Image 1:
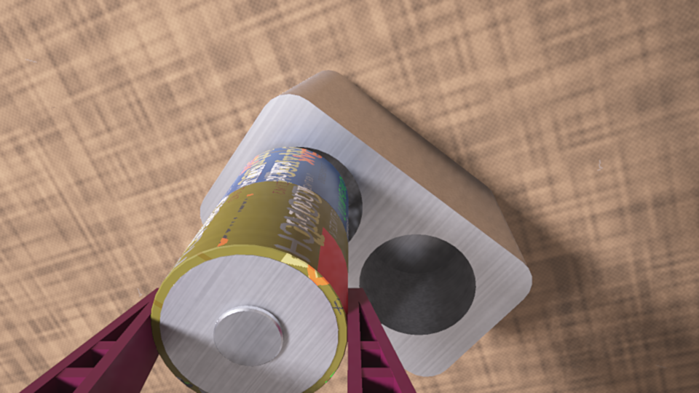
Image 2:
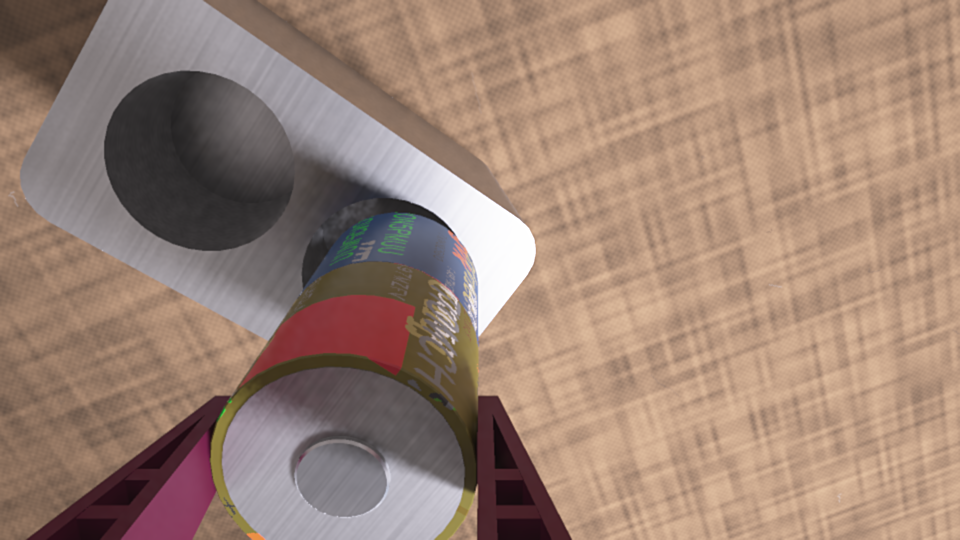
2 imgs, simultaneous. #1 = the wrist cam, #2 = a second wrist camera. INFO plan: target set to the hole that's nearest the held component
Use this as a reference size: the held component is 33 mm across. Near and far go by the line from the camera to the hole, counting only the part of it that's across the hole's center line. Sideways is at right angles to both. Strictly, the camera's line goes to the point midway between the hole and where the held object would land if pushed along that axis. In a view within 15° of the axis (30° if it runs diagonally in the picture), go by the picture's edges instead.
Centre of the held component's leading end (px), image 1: (291, 202)
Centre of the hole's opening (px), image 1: (303, 205)
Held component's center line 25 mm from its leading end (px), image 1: (279, 240)
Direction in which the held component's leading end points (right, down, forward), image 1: [0.00, -0.35, 0.94]
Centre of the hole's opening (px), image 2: (386, 278)
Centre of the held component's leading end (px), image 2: (400, 287)
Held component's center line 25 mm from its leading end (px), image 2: (384, 341)
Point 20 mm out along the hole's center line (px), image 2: (384, 317)
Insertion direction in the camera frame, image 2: [-0.12, -0.35, 0.93]
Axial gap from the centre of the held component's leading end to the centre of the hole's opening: 1.9 mm
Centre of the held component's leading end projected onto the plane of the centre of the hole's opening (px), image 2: (400, 284)
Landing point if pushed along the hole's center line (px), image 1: (292, 199)
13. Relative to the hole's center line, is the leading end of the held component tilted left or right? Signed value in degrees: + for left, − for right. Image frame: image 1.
6
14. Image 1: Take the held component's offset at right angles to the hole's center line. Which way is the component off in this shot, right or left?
It's off to the left.
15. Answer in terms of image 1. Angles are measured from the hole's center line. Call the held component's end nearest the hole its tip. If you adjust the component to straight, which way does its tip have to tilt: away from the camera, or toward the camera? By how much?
Toward the camera, 4 degrees
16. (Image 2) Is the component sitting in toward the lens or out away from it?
out
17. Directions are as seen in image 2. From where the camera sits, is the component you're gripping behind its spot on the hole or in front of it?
Behind
